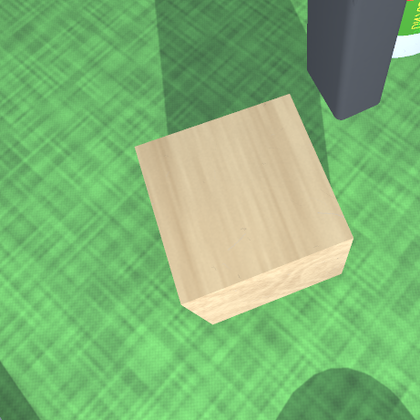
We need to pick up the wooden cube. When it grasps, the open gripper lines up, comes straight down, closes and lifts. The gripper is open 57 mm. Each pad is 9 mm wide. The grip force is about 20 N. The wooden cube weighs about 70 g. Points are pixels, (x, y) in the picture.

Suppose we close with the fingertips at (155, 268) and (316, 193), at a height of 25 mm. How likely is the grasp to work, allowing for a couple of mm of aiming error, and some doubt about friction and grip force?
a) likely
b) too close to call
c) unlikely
b
